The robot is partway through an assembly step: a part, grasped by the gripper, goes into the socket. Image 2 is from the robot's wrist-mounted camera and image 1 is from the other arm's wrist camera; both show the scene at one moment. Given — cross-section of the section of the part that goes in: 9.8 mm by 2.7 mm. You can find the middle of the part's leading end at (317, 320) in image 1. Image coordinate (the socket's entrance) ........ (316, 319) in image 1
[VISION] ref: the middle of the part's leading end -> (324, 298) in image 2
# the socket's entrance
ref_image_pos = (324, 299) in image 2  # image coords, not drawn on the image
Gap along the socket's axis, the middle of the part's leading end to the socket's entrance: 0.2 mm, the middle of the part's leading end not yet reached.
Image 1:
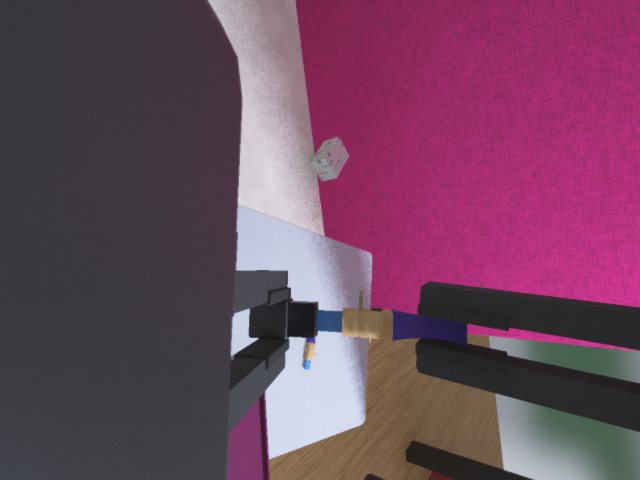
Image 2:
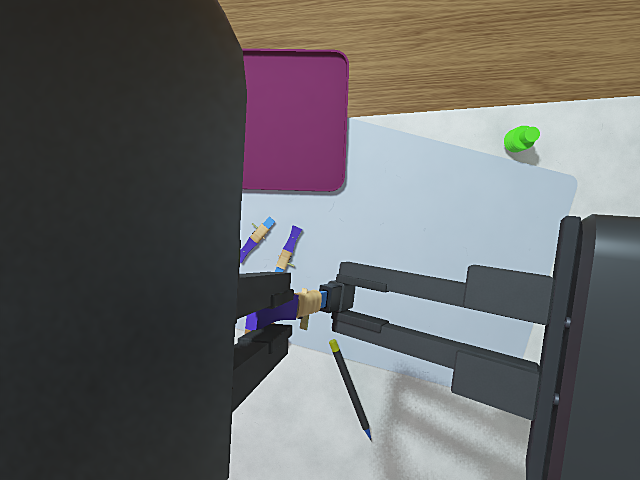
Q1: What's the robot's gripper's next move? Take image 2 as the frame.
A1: It's lined up and straight, so push it straight in.
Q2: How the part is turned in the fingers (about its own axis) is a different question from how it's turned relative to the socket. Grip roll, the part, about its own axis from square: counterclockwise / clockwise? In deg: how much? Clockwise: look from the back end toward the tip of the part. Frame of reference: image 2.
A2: 7.6 degrees clockwise
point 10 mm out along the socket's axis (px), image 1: (337, 320)
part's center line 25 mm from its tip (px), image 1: (368, 323)
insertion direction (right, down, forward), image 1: [-0.98, -0.01, 0.18]
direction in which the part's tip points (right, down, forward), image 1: [-0.98, -0.01, 0.18]
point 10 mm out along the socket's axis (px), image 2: (316, 300)
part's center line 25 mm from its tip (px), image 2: (303, 303)
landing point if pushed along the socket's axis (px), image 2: (324, 298)
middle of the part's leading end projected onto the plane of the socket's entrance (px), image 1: (316, 320)
